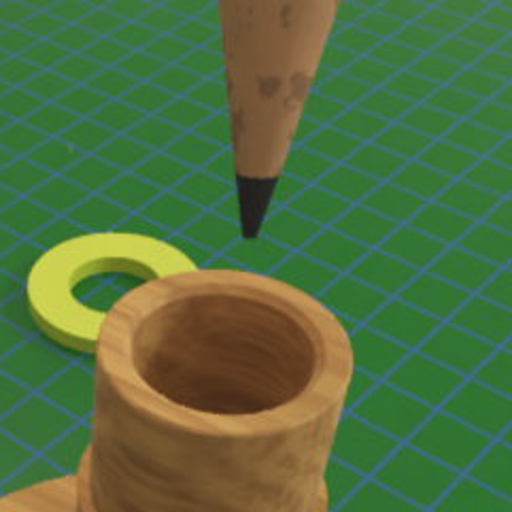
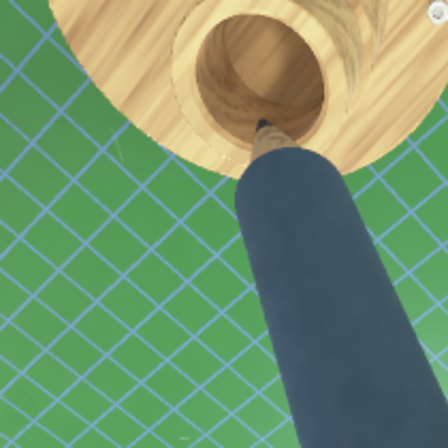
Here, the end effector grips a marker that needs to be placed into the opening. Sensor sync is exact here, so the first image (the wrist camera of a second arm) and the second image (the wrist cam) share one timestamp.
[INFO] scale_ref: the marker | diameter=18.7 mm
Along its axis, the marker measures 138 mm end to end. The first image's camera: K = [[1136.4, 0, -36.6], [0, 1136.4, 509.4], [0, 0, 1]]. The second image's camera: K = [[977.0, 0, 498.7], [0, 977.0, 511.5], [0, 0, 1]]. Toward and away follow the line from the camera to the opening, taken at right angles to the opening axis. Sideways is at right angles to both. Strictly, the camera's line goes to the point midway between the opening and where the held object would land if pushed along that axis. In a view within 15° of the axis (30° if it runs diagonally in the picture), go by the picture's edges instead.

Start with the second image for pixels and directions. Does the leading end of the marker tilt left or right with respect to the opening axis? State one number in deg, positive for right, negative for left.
-17

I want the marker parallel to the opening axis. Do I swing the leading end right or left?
Right

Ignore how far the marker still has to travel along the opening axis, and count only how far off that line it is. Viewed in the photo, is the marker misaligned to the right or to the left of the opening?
Right

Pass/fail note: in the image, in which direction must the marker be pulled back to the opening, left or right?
Left

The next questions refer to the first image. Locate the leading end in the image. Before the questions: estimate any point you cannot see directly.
(249, 237)

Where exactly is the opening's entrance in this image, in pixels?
(223, 345)

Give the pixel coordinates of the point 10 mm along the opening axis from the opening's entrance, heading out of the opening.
(232, 287)

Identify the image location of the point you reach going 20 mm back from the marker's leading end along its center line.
(269, 76)

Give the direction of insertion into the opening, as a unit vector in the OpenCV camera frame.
[0.05, 0.66, 0.75]

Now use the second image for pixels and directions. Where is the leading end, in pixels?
(263, 123)

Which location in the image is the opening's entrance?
(259, 84)

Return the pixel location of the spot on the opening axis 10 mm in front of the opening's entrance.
(249, 100)

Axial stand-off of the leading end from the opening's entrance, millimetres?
15.4 mm

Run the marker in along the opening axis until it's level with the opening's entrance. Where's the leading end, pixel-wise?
(277, 97)

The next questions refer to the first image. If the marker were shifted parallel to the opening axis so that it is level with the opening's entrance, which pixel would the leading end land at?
(233, 328)

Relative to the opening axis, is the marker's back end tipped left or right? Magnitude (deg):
Left, 3 degrees

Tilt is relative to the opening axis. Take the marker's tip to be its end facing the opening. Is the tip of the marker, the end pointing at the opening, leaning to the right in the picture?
Yes
